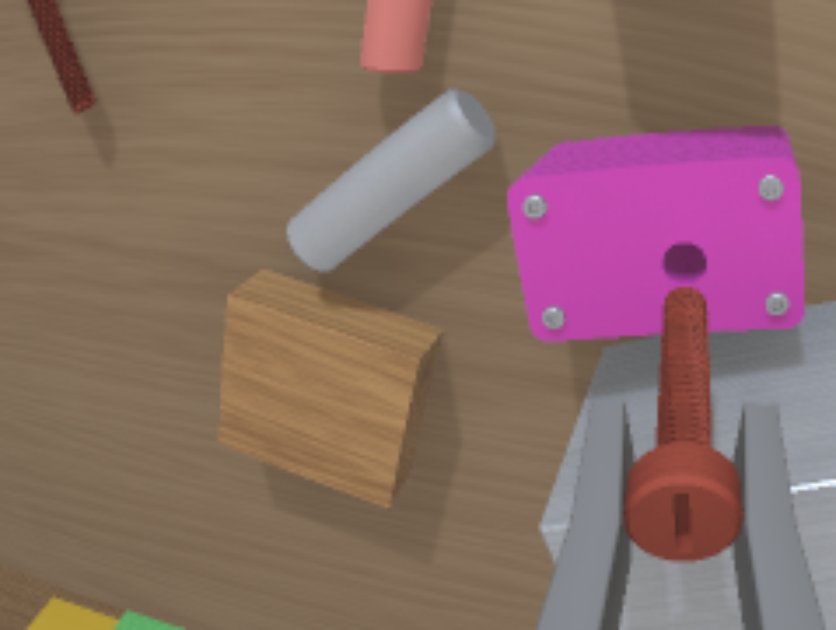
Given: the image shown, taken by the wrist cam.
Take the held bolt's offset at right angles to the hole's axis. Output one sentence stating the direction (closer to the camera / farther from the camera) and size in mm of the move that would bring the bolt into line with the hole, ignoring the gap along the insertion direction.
Move it 3 mm closer to the camera.
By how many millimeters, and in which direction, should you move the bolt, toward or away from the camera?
3 mm toward the camera
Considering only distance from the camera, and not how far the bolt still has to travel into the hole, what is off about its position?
It is too far from the camera
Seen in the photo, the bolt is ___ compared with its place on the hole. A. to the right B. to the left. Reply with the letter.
A
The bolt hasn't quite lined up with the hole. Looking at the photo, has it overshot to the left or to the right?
It has overshot to the right.
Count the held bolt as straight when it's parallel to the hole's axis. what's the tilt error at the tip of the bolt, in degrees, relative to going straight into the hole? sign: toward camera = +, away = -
+7°
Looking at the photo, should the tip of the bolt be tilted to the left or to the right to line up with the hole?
To the right.
